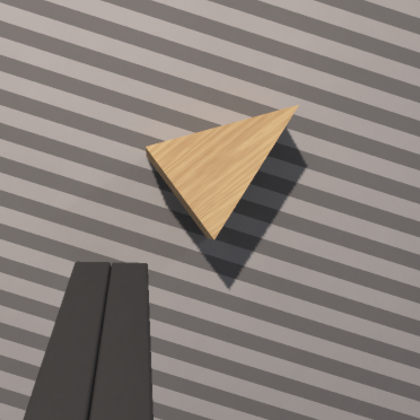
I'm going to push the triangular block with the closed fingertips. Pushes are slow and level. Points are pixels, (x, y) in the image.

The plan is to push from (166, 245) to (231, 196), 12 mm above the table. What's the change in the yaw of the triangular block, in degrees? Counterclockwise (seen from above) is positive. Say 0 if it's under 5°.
38
